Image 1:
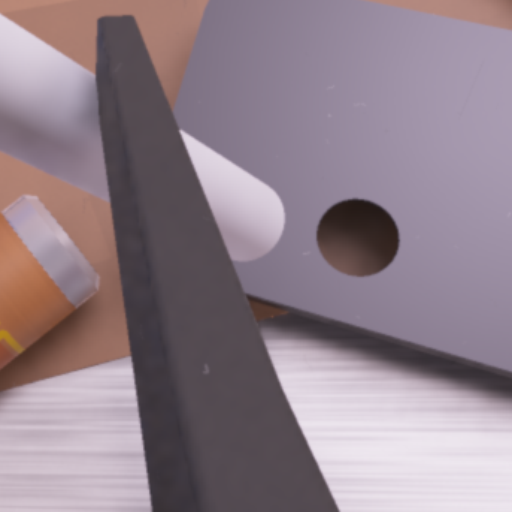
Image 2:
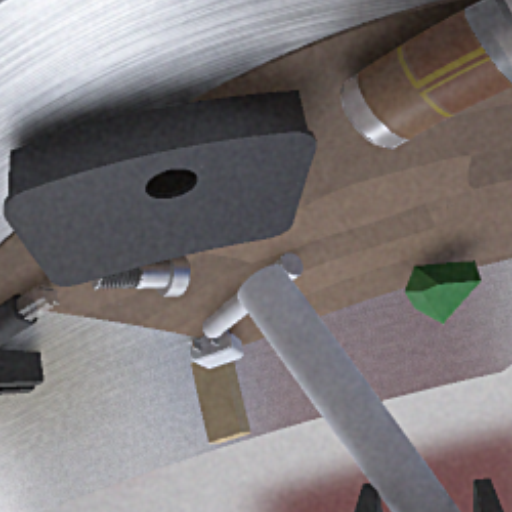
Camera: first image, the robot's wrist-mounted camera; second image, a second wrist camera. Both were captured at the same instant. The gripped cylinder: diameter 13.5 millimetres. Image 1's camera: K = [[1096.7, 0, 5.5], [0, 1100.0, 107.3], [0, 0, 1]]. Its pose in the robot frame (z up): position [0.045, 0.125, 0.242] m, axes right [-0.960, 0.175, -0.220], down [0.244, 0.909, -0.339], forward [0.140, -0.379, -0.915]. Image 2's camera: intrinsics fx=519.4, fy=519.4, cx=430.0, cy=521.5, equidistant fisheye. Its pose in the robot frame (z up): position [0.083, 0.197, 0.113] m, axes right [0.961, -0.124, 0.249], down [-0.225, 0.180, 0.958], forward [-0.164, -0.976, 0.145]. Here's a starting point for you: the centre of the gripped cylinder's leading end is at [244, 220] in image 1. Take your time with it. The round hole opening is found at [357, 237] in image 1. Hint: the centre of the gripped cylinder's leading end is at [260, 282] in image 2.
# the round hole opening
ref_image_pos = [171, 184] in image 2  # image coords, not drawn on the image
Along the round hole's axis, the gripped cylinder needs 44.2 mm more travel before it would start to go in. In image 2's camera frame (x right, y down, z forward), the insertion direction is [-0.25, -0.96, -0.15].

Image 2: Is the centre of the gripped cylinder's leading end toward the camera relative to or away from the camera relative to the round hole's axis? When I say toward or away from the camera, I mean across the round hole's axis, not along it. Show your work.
Image 2: tip at [260, 282], round hole at [171, 184]
Image 1: tip at [244, 220], round hole at [357, 237]
Let g be the gap along the axis, d the offset away from image 2's camera, and s the offset to the right in image 2
s ≈ 19.1 mm
In image 2 it looks 28.9 mm out along the axis: 0.82 g + 0.57 d - 0.04 s = 28.9
In image 1 it looks -3.1 mm out along the axis: 0.24 g + 0.96 d - 0.12 s = -3.1
Solving: g = 44.5 mm, d = -12.0 mm
=> toward

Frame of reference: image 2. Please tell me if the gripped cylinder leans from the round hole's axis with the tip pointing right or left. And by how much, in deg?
left, 20 degrees

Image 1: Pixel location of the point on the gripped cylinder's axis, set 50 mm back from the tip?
[93, 136]

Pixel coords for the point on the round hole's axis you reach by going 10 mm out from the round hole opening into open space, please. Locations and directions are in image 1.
[361, 225]

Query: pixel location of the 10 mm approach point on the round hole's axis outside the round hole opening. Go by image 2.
[174, 211]

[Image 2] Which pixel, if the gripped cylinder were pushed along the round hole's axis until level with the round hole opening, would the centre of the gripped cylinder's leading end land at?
[234, 146]

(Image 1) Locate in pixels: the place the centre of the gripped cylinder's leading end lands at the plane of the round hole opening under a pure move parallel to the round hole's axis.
[249, 274]

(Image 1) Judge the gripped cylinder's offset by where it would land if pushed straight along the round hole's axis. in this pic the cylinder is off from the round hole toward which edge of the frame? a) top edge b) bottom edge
b

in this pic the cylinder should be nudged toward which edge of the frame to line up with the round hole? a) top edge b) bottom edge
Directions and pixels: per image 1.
a
